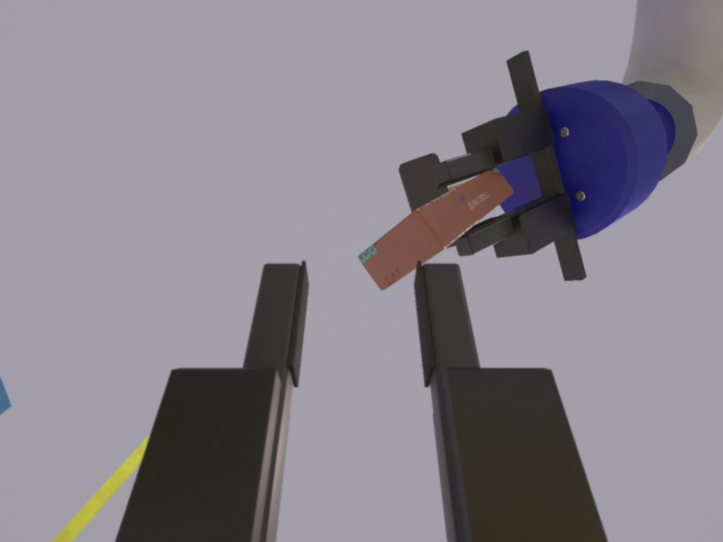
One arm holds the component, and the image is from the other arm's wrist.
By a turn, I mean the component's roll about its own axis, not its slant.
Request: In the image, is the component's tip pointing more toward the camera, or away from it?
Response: toward
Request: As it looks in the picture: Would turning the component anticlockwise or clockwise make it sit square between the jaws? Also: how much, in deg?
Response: 20 deg clockwise
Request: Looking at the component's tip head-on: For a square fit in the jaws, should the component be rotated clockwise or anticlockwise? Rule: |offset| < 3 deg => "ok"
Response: clockwise
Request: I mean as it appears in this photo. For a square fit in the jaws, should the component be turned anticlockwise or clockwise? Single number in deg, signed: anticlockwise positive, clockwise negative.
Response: -20
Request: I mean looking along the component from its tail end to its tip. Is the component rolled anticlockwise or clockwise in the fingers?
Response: clockwise
